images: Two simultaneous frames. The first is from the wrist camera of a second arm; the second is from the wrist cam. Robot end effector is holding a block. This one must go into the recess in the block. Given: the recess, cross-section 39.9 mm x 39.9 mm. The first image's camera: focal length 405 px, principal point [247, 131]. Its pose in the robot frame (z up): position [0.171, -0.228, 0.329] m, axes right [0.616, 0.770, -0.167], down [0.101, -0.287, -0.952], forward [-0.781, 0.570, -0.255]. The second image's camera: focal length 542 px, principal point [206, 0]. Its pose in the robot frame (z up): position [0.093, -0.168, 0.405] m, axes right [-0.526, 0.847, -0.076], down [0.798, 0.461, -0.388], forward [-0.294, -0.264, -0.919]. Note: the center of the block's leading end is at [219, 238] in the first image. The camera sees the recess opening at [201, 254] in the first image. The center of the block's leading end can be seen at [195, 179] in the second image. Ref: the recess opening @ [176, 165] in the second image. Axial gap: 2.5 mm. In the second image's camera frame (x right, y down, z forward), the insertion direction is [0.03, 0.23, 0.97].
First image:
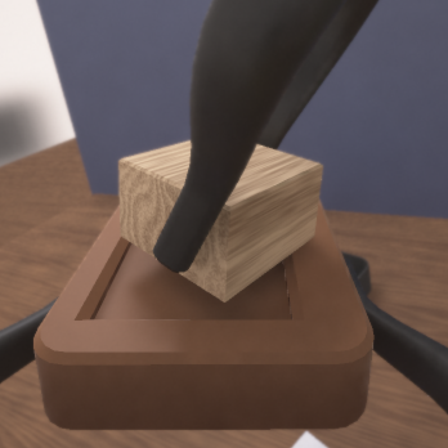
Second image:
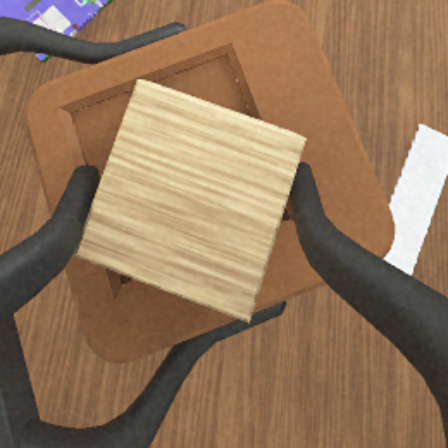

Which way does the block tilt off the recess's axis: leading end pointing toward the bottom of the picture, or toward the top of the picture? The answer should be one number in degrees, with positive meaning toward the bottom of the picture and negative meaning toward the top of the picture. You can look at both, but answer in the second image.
-3

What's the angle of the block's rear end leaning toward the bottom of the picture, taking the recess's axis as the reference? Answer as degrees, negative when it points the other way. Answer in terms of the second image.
3

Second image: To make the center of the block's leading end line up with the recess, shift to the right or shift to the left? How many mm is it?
left, 4.5 mm

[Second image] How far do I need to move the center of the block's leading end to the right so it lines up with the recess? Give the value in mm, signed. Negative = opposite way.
-4.5

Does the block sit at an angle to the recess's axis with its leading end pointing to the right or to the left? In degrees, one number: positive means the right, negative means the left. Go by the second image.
-1

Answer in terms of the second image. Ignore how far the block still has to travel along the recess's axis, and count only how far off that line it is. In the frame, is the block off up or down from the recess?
down

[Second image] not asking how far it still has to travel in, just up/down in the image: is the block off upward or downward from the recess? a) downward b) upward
a

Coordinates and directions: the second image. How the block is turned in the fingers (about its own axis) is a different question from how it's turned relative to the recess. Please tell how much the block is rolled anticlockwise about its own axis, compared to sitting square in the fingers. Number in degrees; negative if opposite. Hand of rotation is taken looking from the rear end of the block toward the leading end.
-20
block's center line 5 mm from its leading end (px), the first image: [220, 220]
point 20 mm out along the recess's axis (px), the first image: [199, 178]
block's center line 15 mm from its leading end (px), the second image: [192, 191]
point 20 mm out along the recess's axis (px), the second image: [166, 172]
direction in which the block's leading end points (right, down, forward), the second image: [0.02, 0.17, 0.98]
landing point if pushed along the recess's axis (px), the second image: [195, 178]
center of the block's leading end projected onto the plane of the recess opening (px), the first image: [220, 247]
